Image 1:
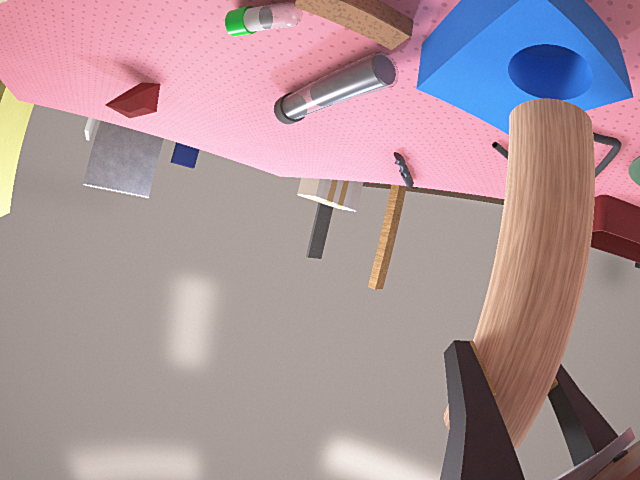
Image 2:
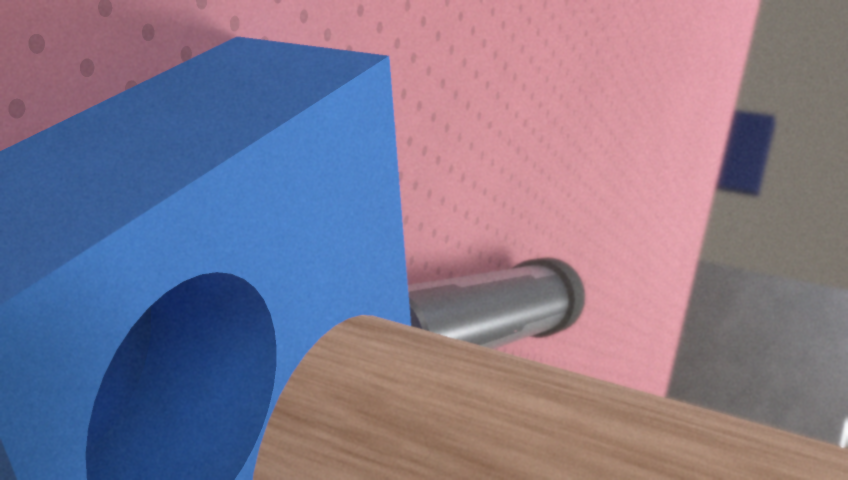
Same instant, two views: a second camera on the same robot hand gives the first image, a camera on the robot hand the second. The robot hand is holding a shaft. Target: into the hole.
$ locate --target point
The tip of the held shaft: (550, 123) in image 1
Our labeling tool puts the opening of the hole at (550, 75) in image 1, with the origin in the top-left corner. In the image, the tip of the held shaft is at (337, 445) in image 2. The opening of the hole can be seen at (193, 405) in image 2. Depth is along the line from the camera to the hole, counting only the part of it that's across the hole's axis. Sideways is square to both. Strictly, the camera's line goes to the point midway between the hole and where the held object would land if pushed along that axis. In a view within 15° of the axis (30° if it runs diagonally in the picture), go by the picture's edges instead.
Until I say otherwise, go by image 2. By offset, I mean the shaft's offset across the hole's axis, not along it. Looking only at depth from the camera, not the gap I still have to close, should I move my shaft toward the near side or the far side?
Toward the near side.

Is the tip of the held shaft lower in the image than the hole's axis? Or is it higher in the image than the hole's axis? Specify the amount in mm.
1.3 mm higher

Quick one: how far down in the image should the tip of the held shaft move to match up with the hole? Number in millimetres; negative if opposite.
1.3

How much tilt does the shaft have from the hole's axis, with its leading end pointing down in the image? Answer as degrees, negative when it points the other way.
0

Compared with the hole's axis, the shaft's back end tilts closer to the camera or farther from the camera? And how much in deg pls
1 degree closer

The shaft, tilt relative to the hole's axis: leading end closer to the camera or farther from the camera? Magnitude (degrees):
1 degree farther
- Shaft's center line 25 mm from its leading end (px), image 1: (550, 192)
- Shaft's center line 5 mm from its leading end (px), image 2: (373, 458)
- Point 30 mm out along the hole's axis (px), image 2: (398, 479)
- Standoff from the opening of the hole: 20.8 mm
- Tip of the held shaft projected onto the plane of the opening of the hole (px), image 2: (201, 397)
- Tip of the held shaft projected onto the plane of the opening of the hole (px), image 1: (547, 76)
